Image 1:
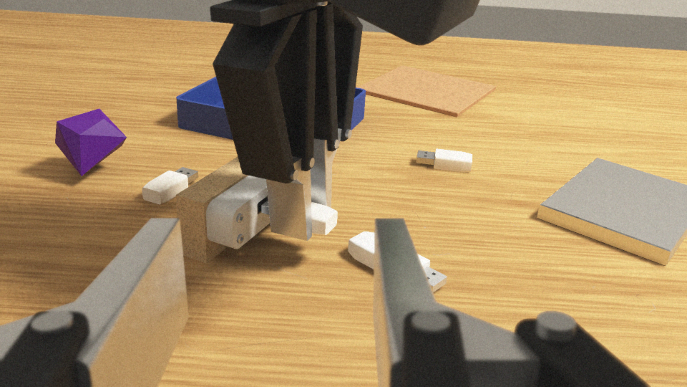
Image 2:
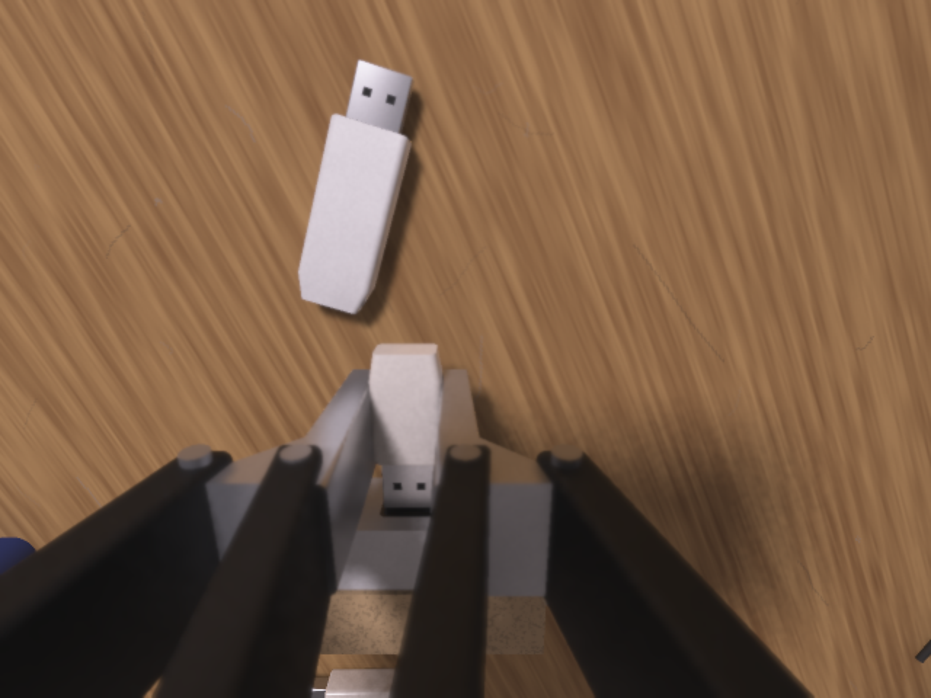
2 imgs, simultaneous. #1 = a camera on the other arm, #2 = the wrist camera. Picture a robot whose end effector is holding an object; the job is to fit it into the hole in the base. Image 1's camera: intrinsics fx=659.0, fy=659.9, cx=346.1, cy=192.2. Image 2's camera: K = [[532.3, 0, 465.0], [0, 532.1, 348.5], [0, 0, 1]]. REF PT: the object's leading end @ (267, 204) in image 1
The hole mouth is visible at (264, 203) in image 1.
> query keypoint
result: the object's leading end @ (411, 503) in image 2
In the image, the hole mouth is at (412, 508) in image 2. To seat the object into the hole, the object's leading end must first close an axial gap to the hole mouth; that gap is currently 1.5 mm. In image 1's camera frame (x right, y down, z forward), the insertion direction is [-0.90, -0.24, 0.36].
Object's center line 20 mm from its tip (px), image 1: (301, 214)
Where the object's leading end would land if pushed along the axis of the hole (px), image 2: (411, 508)
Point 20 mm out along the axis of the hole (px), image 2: (409, 428)

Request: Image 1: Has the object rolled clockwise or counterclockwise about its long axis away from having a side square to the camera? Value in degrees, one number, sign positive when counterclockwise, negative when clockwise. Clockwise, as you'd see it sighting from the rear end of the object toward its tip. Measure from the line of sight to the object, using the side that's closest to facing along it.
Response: 32.8

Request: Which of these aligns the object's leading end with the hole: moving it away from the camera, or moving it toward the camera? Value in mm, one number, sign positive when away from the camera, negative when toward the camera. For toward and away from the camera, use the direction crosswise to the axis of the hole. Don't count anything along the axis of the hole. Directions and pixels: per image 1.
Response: 0
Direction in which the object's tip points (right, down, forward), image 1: [-0.90, -0.25, 0.36]

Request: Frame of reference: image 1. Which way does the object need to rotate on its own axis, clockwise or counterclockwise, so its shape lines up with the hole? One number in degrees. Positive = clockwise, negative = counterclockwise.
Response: 0.0
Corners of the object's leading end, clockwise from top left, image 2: (386, 497), (437, 497), (436, 508), (383, 508)
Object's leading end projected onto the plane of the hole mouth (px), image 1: (264, 203)
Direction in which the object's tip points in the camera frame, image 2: [0.00, 0.96, 0.27]
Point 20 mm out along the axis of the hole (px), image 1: (298, 213)
